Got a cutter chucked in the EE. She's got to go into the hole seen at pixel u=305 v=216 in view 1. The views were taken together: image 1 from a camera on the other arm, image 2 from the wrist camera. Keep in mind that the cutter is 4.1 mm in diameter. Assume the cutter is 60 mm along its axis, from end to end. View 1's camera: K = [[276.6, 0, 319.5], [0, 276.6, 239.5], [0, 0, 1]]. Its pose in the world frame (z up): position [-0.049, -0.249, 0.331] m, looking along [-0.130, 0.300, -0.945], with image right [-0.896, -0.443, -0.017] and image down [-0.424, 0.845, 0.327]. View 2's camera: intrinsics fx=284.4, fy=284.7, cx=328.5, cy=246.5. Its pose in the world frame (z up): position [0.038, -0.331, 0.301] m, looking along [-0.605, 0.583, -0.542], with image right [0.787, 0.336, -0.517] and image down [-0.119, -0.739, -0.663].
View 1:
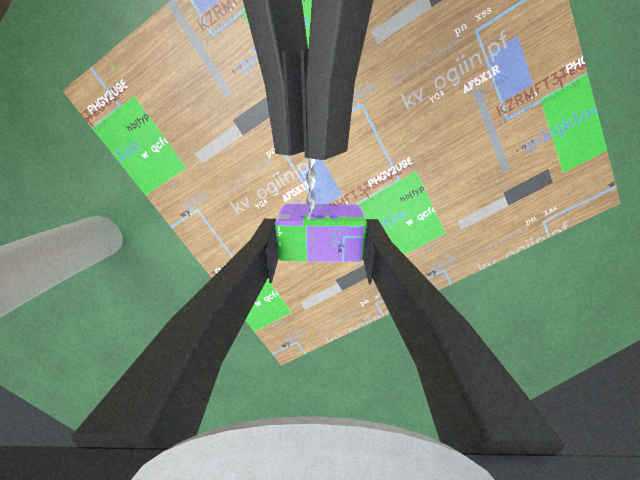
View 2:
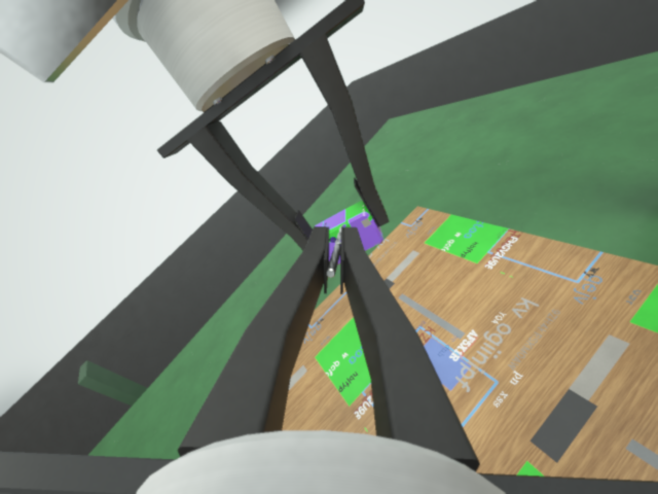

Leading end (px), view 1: x=310, y=217
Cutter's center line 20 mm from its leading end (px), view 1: x=311, y=176
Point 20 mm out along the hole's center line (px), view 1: x=304, y=174
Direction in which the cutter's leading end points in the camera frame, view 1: [-0.03, 0.80, 0.60]
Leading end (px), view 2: x=343, y=226
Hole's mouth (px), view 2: x=351, y=230
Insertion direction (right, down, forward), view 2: [0.04, -0.50, 0.86]
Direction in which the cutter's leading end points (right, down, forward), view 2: [0.14, -0.39, 0.91]
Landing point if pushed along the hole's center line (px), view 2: x=343, y=225
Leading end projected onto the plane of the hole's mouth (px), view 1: x=310, y=221
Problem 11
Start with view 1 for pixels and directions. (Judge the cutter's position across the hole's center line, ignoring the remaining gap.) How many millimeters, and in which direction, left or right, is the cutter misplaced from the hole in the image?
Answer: 2.3 mm, right
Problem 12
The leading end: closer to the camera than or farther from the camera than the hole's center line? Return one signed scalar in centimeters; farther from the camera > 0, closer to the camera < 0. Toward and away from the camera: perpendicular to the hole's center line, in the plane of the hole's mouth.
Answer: -0.54
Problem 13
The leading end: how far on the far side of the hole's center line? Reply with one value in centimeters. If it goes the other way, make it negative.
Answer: -0.54
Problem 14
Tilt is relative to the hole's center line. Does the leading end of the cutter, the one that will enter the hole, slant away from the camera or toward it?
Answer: away
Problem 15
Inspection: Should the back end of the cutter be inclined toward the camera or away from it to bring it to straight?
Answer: The back end should be inclined 9° away from the camera.
